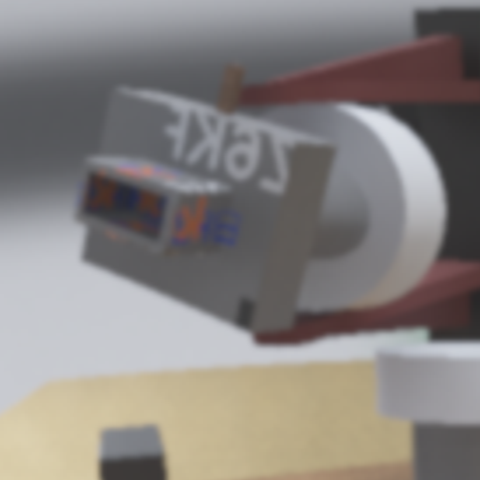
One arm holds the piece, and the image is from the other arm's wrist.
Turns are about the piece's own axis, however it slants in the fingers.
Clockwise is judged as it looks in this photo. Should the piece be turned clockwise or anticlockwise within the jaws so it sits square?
anticlockwise
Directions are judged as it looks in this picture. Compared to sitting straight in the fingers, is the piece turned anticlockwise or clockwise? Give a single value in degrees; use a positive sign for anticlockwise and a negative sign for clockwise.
-16
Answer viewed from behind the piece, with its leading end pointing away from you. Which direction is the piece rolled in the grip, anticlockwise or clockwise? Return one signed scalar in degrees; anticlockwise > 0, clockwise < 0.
16
